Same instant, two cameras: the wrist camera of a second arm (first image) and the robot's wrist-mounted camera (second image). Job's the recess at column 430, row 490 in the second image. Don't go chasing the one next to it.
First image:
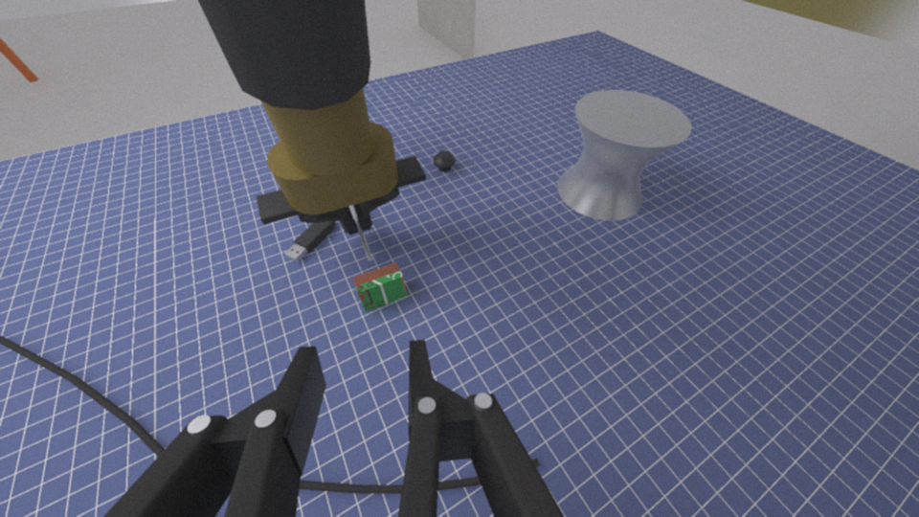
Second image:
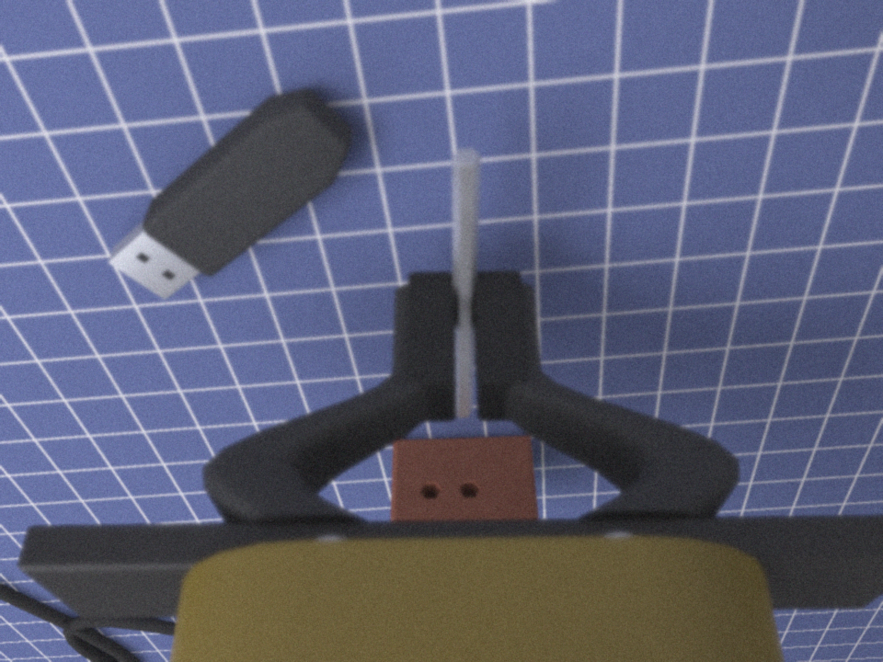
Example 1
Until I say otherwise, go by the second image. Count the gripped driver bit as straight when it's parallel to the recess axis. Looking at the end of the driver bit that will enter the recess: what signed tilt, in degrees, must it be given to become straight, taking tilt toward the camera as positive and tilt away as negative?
9.2°
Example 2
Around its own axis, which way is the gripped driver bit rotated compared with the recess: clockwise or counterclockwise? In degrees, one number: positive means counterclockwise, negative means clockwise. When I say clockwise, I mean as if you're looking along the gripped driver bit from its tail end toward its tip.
0.7
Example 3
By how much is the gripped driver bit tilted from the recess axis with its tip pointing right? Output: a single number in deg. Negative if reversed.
-1.0
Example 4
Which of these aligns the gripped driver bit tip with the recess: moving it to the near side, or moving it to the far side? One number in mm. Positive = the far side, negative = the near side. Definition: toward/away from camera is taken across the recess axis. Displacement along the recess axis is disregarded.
-4.0
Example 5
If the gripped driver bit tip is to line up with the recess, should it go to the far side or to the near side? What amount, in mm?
near side, 4.0 mm
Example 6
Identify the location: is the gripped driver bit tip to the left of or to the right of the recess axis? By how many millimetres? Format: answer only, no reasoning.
right, 7.8 mm
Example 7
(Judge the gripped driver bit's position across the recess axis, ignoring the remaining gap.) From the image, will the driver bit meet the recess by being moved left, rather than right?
Yes
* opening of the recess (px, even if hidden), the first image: [367, 280]
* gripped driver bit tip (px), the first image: [370, 259]
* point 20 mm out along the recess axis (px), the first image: [360, 261]
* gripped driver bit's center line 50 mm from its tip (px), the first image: [353, 211]
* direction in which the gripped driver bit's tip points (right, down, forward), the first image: [0.41, 0.80, -0.43]
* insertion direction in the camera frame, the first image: [0.44, 0.71, -0.56]
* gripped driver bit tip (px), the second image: [463, 411]
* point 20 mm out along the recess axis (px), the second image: [425, 435]
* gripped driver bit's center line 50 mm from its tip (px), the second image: [465, 249]
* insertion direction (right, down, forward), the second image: [0.04, 0.69, 0.72]
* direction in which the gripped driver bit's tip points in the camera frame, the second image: [0.01, 0.56, 0.83]
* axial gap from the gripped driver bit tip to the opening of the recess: 21.9 mm
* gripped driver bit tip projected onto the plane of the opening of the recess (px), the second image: [465, 472]
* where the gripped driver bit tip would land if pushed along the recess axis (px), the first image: [378, 280]
